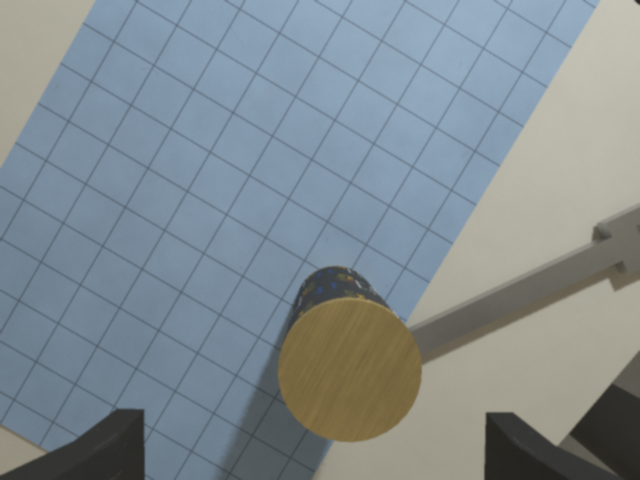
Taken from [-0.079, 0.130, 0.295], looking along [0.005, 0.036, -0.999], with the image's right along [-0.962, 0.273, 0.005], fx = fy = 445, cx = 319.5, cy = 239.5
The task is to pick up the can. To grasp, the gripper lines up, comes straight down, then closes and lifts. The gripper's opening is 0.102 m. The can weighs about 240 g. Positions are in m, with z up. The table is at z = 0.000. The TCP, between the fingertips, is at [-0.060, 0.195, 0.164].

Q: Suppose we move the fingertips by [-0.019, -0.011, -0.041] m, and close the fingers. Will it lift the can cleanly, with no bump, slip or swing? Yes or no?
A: Yes
